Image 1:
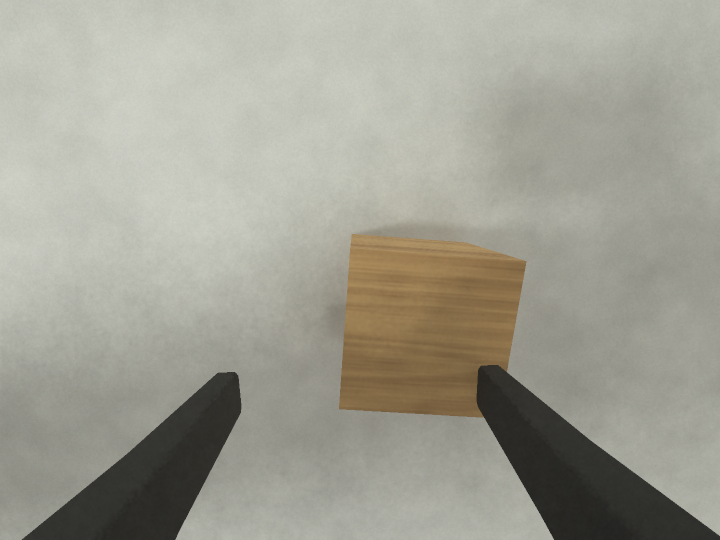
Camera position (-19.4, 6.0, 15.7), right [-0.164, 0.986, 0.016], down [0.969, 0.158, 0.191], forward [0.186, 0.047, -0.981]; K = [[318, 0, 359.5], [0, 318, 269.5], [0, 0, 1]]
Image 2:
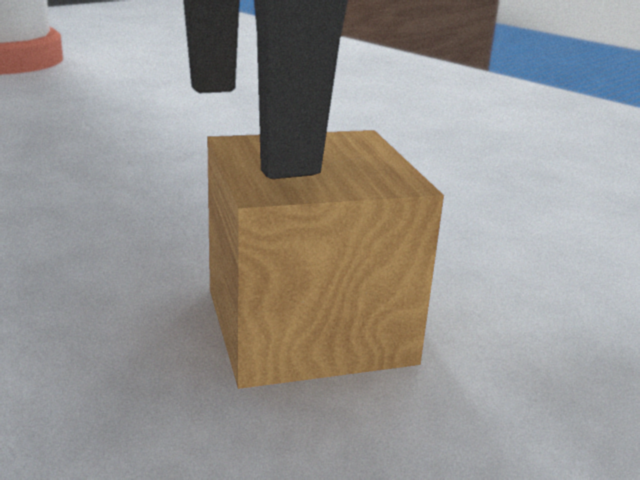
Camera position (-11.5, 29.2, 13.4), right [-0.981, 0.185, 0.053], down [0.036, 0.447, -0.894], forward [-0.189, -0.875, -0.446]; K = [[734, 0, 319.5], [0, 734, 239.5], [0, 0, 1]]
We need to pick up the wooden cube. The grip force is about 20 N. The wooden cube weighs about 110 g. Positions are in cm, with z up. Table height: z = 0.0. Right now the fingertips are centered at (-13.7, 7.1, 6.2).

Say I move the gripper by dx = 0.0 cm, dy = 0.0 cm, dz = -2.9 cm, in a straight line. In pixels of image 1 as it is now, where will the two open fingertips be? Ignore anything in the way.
(264, 352) and (451, 347)

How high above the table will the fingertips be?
3.3 cm

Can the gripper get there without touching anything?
No

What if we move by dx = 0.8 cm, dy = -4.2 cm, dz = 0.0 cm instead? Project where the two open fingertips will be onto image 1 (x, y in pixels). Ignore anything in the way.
(108, 395) and (347, 388)

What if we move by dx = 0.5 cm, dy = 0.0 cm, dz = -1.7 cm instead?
(254, 378) and (457, 372)

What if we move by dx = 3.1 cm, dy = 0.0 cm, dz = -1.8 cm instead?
(248, 435) and (442, 429)

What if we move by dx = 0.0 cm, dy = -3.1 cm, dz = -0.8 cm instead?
(157, 365) and (381, 359)

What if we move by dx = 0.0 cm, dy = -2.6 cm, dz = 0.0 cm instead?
(160, 380) and (401, 374)

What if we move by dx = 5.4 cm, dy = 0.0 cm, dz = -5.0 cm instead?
(264, 431) and (416, 426)

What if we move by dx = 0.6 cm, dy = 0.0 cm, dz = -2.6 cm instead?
(261, 368) and (450, 363)

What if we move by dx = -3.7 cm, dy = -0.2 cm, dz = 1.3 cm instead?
(228, 294) and (520, 287)
